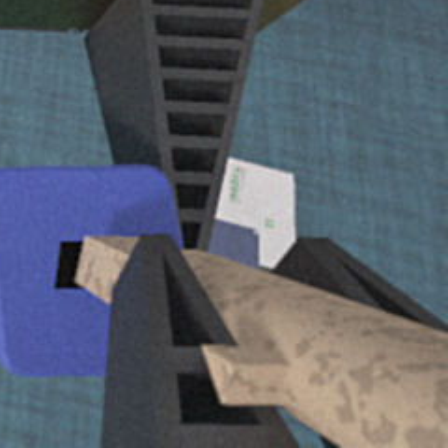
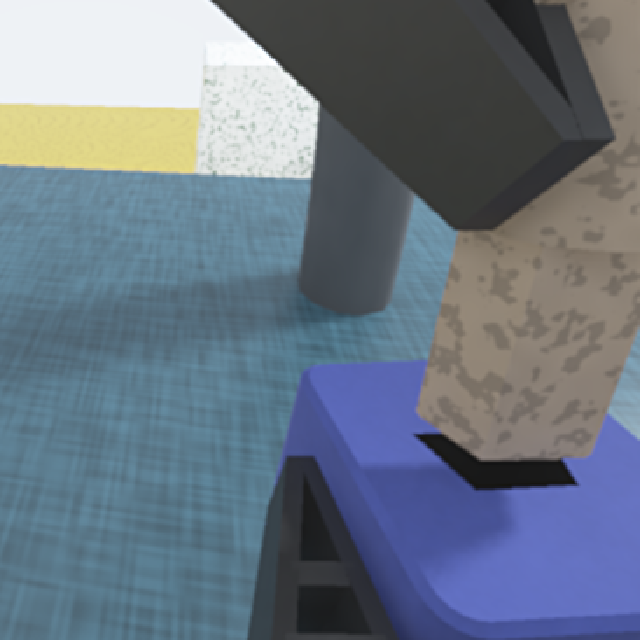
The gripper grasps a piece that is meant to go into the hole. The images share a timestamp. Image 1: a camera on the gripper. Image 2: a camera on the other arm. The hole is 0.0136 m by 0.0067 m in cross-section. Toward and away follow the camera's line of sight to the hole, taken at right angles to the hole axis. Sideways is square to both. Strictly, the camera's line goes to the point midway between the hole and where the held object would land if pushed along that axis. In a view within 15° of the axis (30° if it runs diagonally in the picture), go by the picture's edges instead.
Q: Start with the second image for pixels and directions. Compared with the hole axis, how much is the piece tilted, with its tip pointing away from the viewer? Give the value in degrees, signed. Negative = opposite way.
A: -6

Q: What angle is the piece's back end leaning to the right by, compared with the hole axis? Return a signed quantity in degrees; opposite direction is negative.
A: -7

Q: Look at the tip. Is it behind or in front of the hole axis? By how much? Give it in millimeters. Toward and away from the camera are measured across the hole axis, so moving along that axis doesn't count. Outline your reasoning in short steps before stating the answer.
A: The second image: tip at (507,435), hole at (501,457)
The first image: tip at (116,258), hole at (94,264)
Let g be the gap along the axis, d the offset away from the second image's camera, and s the offset to the right in the second image
s ≈ -0.4 mm
In the second image it looks 2.0 mm out along the axis: 0.77 g + 0.63 d = 2.0
In the first image it looks 3.0 mm out along the axis: 0.37 g - 0.63 d - 0.68 s = 3.0
Solving: g = 4.1 mm, d = -1.9 mm
Final answer: In front, 1.9 mm
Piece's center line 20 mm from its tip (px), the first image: (197,296)
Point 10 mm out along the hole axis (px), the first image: (124,268)
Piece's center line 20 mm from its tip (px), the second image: (572,225)
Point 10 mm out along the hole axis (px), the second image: (543,379)
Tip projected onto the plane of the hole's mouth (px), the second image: (490,467)
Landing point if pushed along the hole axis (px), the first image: (104,257)

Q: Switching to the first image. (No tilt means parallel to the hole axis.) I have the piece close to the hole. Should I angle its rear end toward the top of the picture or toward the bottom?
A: Top

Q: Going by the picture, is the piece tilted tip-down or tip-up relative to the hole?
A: tip-up
